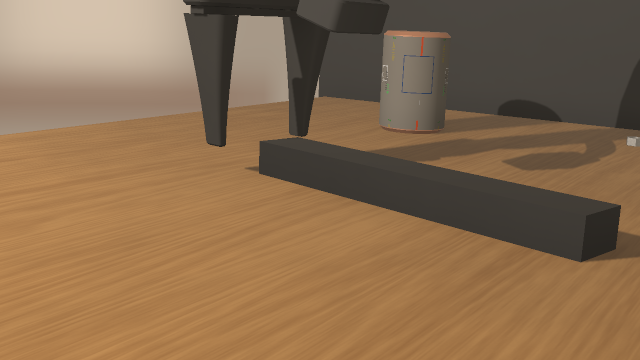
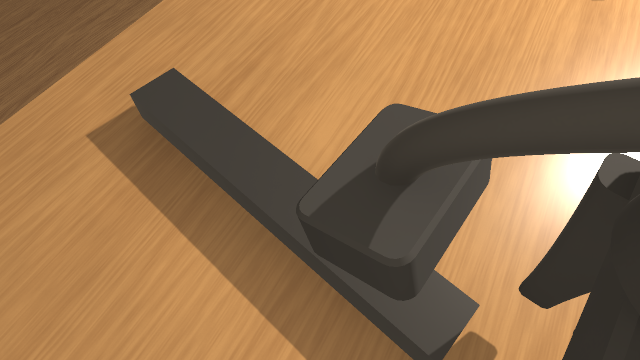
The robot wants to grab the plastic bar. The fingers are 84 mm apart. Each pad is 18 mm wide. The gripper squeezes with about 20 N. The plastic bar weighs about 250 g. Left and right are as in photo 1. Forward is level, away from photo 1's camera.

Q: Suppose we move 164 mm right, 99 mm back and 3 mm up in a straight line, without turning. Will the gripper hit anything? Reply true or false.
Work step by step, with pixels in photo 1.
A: Path of the gripper's tip: (259, 140) to (485, 168)
Height above the table: 22 mm to 25 mm
After 85 mm, a finger hits the plastic bar at (319, 154).
Answer: true
